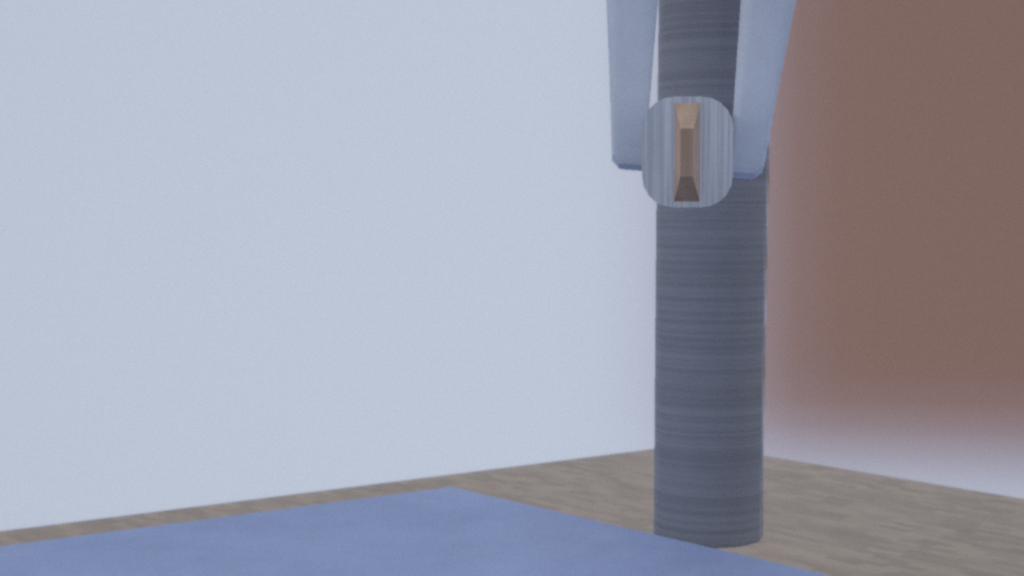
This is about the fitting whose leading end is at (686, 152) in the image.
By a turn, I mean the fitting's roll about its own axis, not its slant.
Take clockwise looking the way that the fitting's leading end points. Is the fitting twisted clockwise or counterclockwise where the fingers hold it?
Clockwise
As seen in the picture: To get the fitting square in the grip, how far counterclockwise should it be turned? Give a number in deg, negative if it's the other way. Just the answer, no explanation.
-4
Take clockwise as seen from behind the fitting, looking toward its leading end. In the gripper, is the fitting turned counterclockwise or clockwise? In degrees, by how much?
Clockwise, 4°
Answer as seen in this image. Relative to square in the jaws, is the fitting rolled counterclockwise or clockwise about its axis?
Counterclockwise
